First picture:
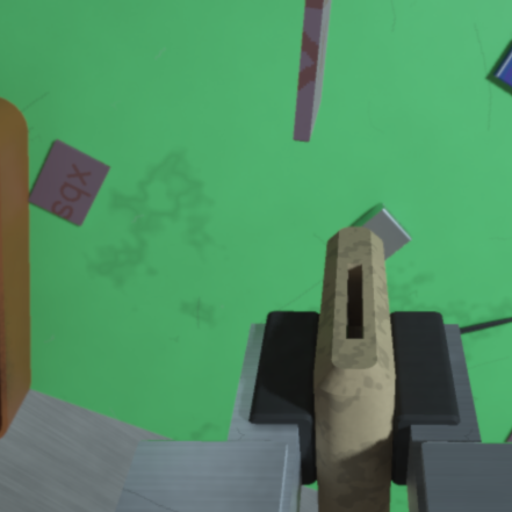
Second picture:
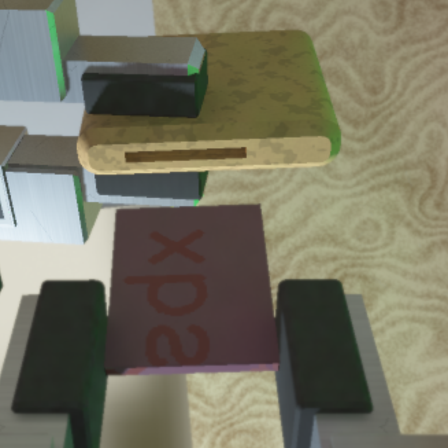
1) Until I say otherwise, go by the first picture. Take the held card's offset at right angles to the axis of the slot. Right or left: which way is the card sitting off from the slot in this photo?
left

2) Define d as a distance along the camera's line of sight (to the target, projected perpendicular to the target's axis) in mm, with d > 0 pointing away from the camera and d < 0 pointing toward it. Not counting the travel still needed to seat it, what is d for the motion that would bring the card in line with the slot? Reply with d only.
-1.0

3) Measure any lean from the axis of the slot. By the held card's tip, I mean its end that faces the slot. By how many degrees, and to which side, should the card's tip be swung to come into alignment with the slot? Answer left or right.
7 degrees, right
